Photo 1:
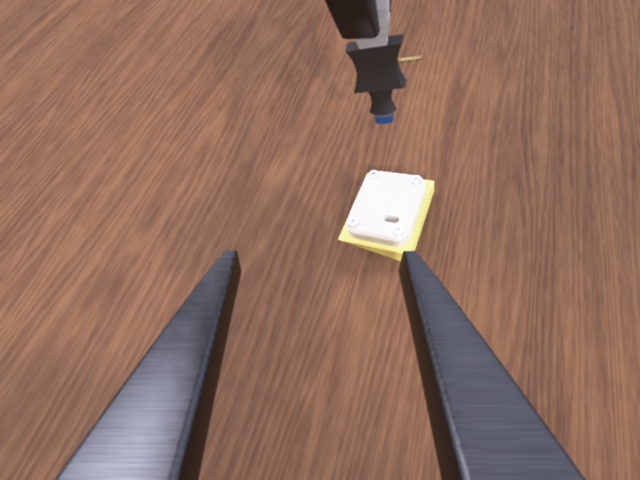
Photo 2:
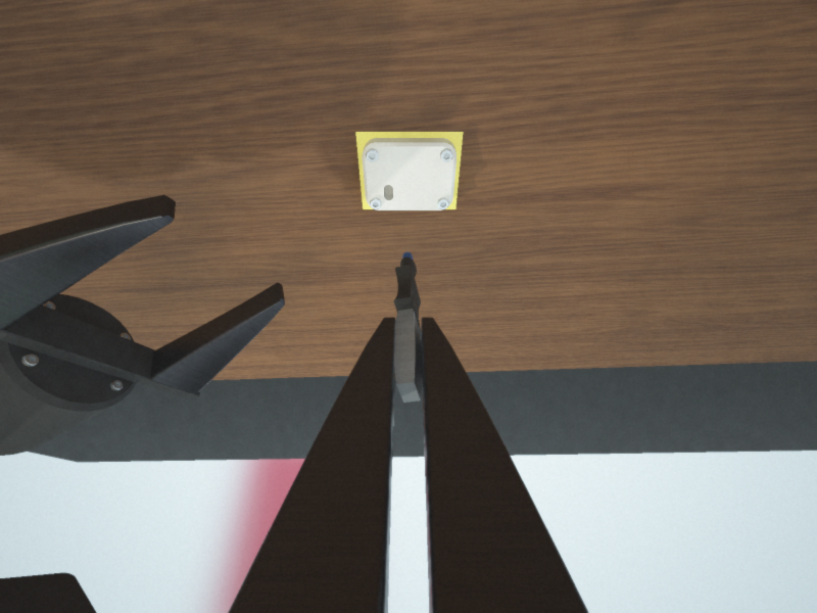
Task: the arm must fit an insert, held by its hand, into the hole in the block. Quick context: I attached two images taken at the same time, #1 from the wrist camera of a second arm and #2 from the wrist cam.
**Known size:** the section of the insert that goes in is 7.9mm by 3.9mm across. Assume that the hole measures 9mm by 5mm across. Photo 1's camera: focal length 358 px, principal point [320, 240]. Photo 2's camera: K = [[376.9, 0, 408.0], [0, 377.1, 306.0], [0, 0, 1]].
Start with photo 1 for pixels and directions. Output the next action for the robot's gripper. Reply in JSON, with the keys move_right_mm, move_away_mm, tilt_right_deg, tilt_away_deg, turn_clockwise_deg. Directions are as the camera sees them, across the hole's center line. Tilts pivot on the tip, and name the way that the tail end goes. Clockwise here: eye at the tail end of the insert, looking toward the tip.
{"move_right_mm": -4.1, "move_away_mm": -9.8, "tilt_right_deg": 0, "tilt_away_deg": 0, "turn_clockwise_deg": 12}
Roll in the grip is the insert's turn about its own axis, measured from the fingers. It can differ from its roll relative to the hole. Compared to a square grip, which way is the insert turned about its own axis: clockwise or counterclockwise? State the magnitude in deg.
Counterclockwise, 11.9°
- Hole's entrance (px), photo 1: [391, 219]
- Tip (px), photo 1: [384, 121]
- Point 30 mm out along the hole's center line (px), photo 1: [385, 183]
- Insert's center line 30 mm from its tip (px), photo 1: [375, 56]
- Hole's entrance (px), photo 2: [388, 192]
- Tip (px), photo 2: [408, 259]
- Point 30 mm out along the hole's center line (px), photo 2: [386, 222]
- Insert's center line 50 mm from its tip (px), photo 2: [408, 352]
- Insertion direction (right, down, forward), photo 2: [0.00, -0.69, 0.72]
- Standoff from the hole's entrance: 60 mm
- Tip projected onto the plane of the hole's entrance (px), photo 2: [408, 192]
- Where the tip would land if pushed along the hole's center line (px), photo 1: [396, 204]
